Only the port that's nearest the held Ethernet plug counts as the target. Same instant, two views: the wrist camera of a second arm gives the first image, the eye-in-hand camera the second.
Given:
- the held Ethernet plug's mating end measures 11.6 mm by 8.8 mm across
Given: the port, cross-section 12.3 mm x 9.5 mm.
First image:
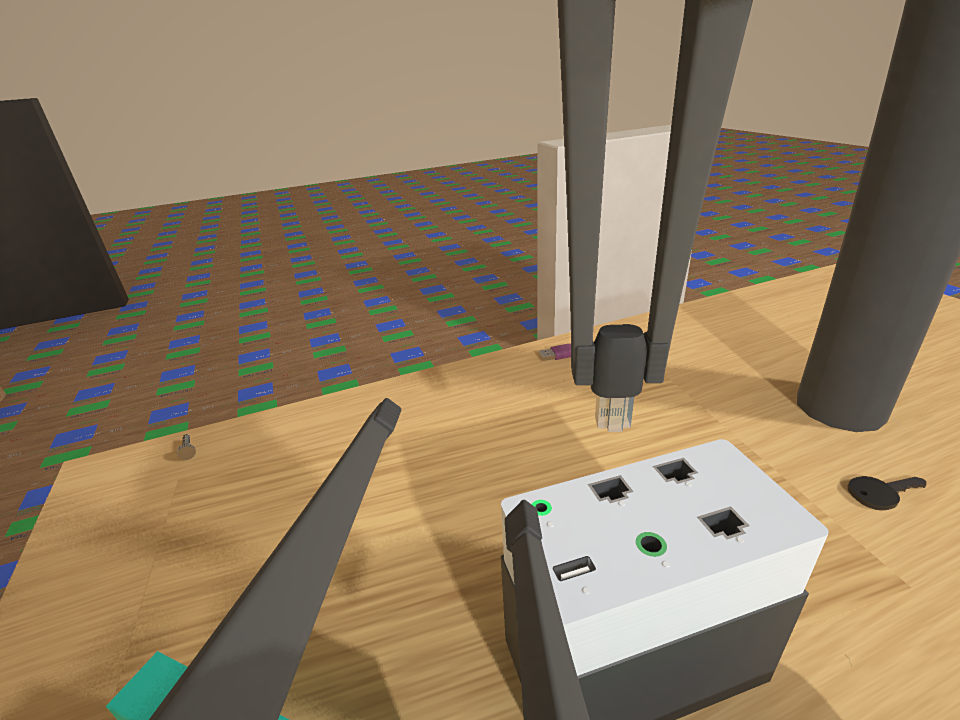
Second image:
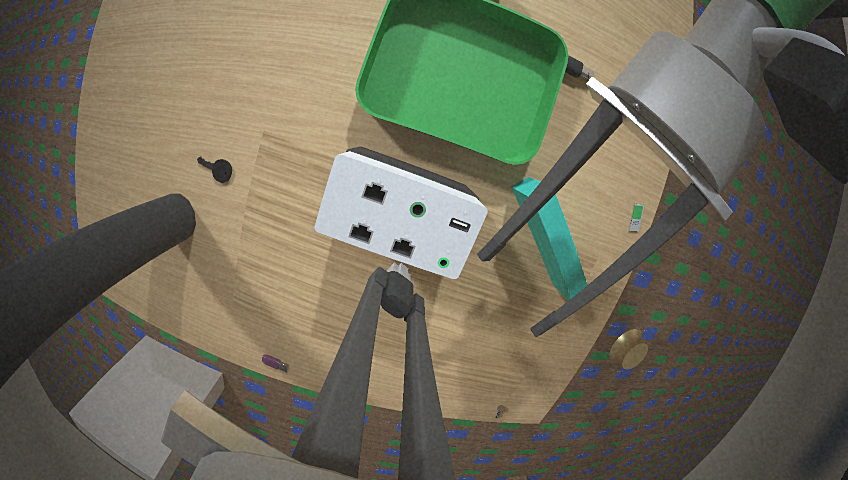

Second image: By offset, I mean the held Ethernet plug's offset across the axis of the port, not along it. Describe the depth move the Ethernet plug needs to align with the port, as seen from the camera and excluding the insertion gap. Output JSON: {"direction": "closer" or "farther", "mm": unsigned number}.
{"direction": "closer", "mm": 3.2}

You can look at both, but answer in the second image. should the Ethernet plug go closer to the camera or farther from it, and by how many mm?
closer to the camera, 3.2 mm

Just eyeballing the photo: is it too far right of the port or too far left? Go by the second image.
It's too far left.

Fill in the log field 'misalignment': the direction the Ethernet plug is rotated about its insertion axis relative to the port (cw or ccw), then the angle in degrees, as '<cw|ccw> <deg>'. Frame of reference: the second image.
cw 19.2

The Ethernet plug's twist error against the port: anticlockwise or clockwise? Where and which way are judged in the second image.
The twist error is clockwise.

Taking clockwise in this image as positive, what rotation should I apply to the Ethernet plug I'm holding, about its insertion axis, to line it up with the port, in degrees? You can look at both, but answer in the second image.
-19.2°
